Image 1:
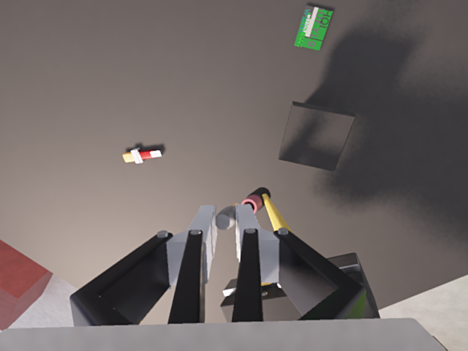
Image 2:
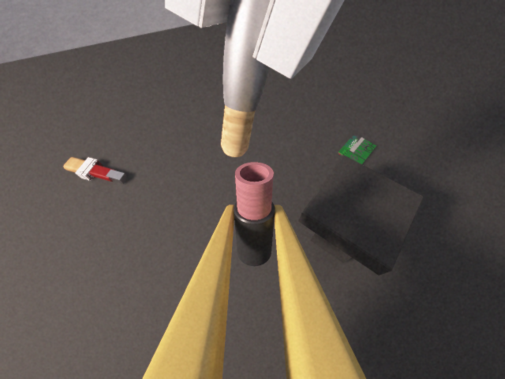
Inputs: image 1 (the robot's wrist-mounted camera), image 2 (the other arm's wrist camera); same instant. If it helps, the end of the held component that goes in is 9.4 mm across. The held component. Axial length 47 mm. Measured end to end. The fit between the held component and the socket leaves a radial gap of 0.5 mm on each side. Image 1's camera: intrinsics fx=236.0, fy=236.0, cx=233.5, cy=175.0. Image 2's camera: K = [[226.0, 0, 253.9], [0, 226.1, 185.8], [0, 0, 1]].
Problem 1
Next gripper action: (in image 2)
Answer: Swing the held component's rear end 11° left, pivoting on its tip. Shift the held component 7.0 mm right and 3.6 mm toward the camera. Then guide it straight in.
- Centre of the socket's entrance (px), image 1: [248, 207]
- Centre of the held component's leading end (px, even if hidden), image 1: [237, 208]
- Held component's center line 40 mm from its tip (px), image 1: [225, 219]
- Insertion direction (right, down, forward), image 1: [0.36, -0.14, 0.92]
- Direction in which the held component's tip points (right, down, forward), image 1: [0.21, -0.05, 0.98]
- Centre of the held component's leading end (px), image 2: [233, 151]
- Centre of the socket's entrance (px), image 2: [254, 172]
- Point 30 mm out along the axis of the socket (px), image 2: [254, 83]
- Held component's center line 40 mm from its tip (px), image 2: [254, 8]
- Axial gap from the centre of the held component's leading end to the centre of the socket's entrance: 6.8 mm
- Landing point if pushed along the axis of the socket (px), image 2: [234, 167]
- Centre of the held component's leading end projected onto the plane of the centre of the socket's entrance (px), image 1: [239, 206]
